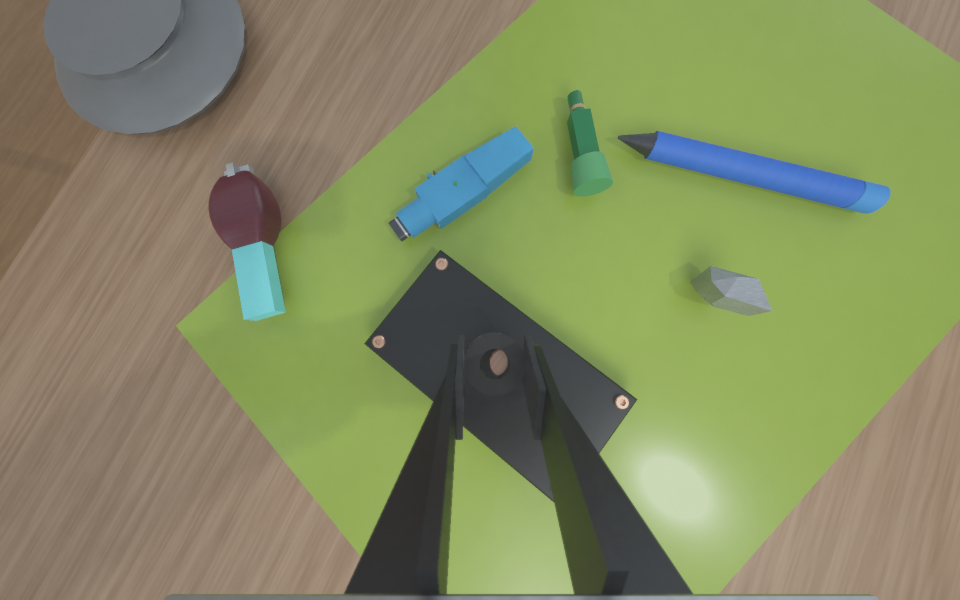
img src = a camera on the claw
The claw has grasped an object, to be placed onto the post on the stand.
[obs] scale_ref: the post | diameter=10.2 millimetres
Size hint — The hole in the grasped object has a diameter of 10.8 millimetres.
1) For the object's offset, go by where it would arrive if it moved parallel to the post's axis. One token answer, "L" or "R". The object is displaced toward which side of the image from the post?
L
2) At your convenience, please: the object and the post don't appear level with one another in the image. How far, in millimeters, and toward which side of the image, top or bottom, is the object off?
Toward the top, 1 mm
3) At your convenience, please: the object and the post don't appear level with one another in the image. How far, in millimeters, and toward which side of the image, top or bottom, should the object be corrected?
Toward the bottom, 1 mm
